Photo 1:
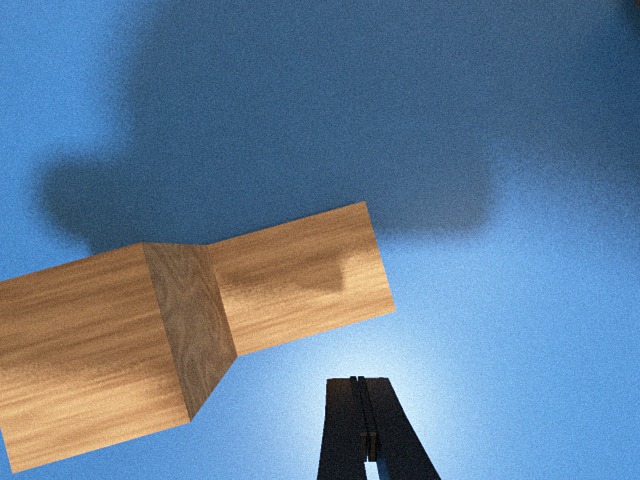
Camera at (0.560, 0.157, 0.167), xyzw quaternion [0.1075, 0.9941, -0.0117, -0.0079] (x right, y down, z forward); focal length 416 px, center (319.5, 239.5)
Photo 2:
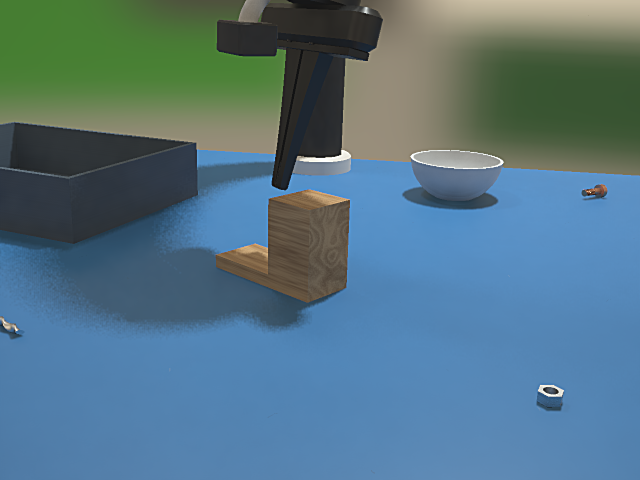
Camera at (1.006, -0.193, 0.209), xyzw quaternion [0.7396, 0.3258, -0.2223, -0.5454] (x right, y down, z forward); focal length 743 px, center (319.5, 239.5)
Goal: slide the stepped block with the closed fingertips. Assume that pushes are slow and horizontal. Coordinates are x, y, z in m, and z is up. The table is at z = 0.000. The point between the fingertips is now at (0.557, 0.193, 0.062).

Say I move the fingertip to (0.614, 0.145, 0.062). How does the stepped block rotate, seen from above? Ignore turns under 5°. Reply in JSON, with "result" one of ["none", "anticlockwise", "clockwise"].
{"result": "anticlockwise"}

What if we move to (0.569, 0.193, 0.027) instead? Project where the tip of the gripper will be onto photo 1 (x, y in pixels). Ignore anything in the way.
(310, 360)

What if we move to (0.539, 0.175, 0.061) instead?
(408, 302)
